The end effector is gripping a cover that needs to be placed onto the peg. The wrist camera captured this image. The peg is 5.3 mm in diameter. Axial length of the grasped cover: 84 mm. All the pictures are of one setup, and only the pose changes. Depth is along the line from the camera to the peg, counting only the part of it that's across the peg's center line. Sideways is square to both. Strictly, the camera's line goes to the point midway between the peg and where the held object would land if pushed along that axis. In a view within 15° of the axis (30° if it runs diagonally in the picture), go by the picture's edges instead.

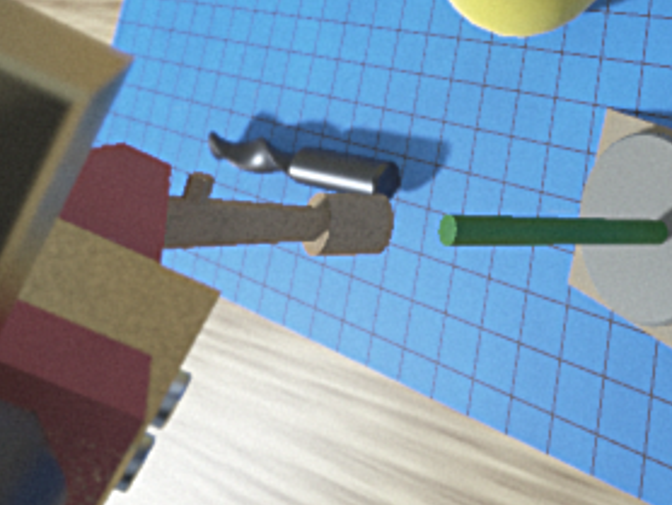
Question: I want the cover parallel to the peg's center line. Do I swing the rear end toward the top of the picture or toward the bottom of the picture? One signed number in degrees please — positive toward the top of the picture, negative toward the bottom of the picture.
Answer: 0
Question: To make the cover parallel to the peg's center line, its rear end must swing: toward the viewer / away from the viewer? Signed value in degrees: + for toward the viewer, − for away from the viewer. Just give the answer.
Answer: 0
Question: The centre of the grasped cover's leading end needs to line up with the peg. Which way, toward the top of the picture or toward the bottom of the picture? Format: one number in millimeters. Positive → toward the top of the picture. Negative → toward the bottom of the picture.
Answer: -0.8
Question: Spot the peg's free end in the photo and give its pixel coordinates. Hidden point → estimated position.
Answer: (447, 230)
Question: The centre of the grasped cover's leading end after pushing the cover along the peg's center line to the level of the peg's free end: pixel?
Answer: (428, 225)

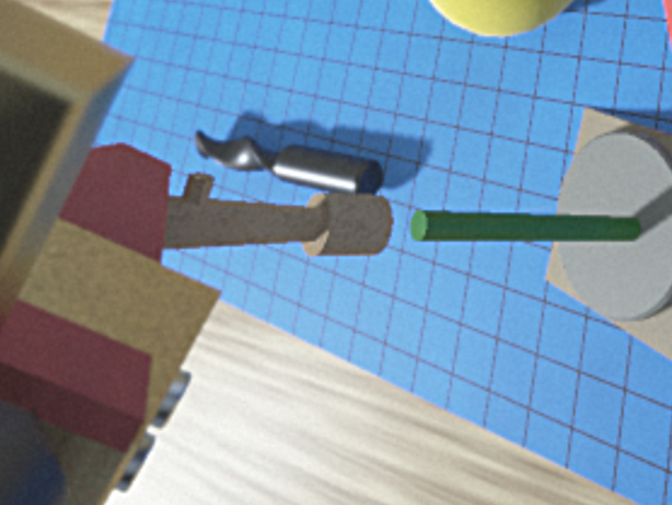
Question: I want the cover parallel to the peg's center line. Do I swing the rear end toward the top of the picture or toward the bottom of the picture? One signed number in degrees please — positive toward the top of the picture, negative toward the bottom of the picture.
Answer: 0
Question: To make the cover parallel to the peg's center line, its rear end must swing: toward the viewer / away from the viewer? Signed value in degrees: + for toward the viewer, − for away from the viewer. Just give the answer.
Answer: 0
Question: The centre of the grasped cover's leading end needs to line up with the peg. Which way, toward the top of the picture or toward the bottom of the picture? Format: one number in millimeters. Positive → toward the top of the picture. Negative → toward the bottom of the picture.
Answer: 0.0
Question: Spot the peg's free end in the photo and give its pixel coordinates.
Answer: (418, 225)
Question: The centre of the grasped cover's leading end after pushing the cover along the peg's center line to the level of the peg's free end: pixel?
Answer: (418, 225)

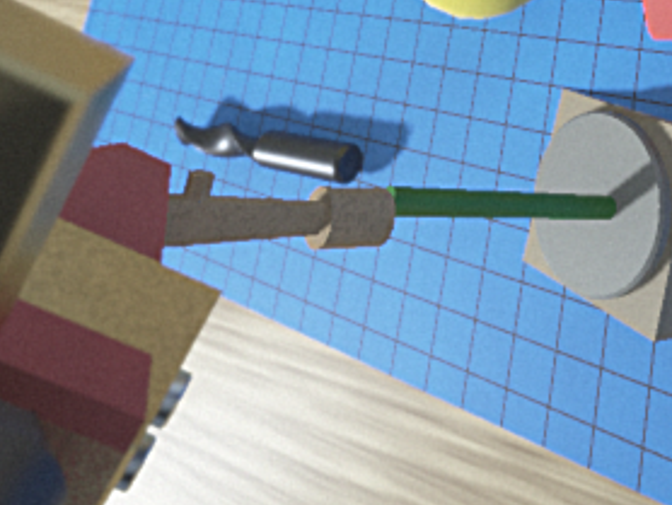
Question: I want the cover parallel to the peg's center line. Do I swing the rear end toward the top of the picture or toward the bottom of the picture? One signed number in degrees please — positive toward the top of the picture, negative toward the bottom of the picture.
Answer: 1
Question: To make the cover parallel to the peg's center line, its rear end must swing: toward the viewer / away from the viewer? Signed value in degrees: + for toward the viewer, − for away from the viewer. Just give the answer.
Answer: 1
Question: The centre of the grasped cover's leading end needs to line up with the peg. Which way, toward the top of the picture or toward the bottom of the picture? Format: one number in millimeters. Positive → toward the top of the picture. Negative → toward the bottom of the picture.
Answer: 2.6
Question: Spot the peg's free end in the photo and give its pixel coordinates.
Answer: (388, 201)
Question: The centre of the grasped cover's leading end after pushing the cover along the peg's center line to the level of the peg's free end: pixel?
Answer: (395, 217)

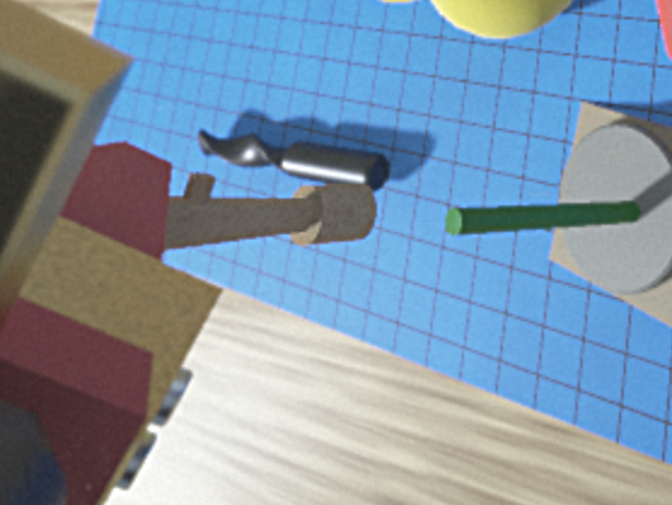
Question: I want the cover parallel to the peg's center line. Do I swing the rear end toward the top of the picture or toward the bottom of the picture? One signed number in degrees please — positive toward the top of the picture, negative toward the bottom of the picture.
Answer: 1
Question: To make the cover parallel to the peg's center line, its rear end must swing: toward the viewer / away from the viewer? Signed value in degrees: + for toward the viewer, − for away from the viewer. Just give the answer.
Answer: -6
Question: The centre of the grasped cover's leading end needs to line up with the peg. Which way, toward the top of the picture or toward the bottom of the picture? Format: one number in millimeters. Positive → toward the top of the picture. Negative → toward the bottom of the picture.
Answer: -2.6
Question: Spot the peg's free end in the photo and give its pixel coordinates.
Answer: (452, 221)
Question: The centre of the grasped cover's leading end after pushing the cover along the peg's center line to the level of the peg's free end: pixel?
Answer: (455, 207)

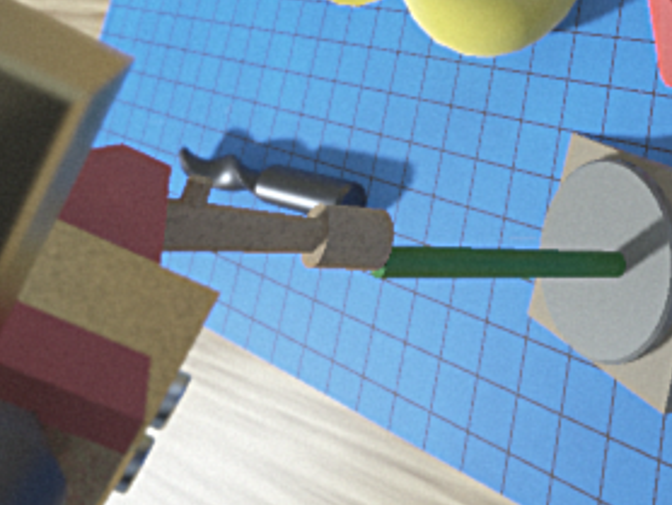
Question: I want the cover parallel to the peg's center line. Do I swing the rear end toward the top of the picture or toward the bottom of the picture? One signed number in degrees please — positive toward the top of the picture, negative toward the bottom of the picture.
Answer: -2
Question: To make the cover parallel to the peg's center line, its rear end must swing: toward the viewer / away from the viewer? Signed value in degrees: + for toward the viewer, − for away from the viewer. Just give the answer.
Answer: 1
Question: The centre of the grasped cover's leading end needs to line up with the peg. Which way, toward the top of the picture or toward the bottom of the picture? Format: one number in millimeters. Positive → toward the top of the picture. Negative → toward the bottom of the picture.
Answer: -3.4
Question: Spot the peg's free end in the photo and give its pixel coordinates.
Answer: (378, 261)
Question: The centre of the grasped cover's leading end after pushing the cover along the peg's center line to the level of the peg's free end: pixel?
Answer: (381, 240)

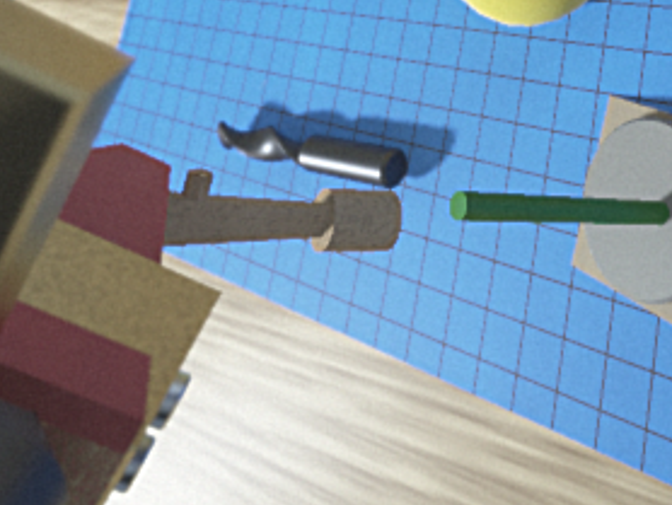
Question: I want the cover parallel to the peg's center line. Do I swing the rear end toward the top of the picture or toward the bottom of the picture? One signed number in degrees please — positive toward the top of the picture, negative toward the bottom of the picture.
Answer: 1
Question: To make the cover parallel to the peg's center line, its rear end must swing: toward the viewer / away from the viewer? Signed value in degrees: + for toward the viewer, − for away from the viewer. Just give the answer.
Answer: 5
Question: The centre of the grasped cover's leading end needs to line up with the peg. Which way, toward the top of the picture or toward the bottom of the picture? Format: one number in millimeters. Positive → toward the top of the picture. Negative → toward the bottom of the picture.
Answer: 2.7
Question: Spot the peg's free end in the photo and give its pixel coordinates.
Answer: (458, 205)
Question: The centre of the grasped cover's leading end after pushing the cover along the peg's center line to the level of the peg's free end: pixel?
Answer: (458, 221)

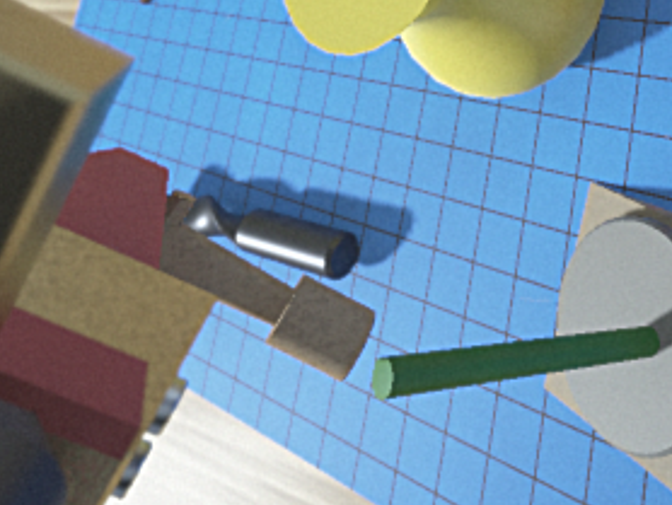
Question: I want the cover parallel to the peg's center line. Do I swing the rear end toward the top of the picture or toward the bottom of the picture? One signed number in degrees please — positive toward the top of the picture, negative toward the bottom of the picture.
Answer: -29
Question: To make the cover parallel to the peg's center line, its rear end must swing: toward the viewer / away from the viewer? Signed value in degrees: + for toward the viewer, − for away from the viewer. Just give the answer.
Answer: 20
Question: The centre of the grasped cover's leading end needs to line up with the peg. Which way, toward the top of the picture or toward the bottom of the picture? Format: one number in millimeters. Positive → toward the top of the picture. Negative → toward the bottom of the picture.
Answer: -4.3
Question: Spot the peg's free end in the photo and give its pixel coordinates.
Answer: (381, 378)
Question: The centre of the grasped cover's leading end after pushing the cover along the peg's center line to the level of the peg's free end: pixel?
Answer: (375, 344)
